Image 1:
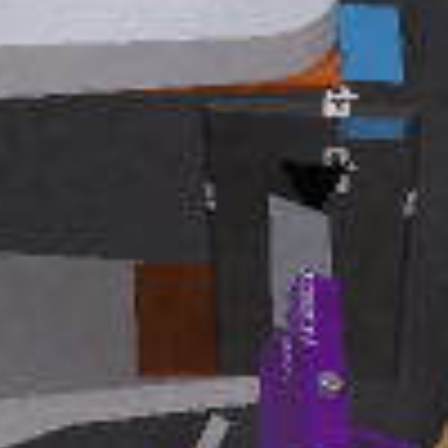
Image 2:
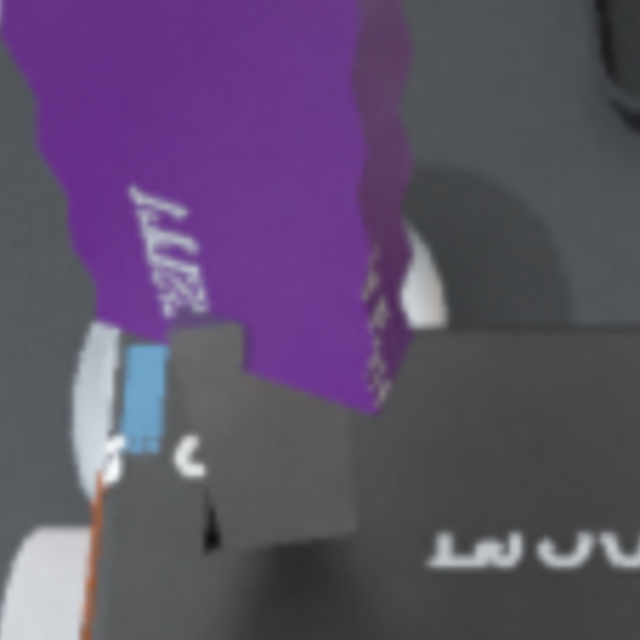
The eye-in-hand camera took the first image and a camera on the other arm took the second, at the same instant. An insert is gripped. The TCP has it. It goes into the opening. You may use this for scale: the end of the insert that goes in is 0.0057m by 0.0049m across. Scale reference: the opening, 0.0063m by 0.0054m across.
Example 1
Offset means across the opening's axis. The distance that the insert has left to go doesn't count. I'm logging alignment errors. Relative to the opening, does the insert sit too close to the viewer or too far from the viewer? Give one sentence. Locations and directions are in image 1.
It sits too far from the viewer.
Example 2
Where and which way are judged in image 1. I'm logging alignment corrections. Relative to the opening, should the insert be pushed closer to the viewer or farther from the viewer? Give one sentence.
It should be pushed closer to the viewer.
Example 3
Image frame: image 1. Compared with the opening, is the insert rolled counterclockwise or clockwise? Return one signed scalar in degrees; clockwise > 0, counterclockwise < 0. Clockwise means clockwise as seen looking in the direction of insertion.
21
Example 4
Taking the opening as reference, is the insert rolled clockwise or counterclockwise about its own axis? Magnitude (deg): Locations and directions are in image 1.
Clockwise, 21°
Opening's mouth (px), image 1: (314,183)
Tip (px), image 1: (292,220)
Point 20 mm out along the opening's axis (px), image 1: (318,332)
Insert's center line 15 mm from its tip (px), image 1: (297,331)
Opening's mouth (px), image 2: (247,492)
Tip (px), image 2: (286,510)
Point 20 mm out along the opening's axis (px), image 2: (189,234)
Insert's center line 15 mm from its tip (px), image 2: (254,320)
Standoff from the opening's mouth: 2 mm
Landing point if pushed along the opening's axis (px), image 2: (290,532)
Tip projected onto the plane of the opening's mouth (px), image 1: (292,203)
